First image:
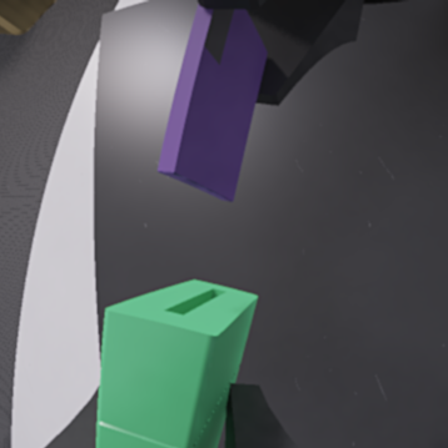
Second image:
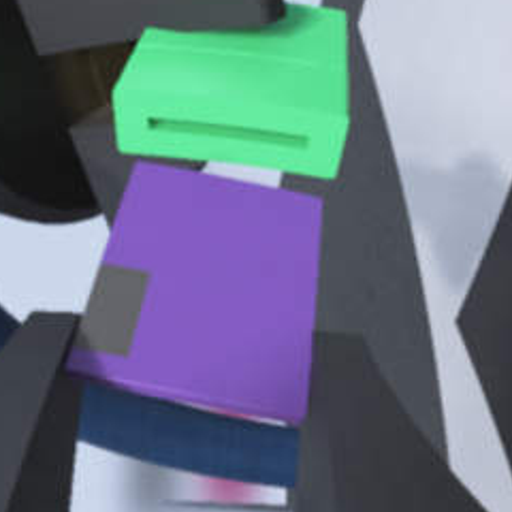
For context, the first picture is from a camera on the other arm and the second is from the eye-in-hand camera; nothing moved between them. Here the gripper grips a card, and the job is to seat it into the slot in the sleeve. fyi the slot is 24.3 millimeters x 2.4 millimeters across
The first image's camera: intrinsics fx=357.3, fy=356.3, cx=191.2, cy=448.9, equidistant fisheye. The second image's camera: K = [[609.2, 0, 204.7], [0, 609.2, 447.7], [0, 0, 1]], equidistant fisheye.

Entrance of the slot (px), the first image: x=201, y=298
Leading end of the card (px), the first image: x=202, y=189
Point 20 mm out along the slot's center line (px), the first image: x=230, y=165
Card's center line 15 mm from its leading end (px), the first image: x=222, y=99
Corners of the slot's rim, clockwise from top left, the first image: x=163, y=310, x=213, y=288, x=226, y=291, x=183, y=315
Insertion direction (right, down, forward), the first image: [-0.18, 0.80, 0.57]
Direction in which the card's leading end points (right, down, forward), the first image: [-0.18, 0.80, 0.57]
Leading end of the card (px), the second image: x=228, y=182
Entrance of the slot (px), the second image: x=227, y=131
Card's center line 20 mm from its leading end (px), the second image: x=203, y=302
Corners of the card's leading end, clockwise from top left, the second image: x=136, y=160, x=322, y=197, x=318, y=208, x=136, y=172
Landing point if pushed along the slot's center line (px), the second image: x=243, y=114
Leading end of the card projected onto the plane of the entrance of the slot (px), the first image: x=182, y=291
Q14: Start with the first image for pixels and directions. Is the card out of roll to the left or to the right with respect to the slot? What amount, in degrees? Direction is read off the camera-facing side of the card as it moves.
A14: Left, 5 deg
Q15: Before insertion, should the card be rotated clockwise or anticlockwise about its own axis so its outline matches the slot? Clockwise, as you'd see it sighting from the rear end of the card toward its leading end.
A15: Anticlockwise
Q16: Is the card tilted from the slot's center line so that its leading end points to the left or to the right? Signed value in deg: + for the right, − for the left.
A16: 0
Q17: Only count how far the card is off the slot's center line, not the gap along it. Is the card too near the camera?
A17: No
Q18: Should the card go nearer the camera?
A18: Yes
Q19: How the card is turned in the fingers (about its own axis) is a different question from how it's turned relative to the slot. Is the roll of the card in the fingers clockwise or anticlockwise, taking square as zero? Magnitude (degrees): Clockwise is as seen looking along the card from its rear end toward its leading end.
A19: Clockwise, 5 deg
